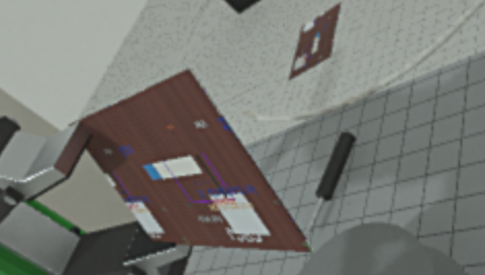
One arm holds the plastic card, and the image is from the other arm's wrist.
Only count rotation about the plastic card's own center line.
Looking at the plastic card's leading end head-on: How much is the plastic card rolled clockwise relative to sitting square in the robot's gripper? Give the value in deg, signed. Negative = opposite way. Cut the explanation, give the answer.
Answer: +19

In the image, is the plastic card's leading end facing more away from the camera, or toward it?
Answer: toward

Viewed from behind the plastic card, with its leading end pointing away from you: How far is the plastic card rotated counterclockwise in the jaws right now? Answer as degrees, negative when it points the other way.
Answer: +19
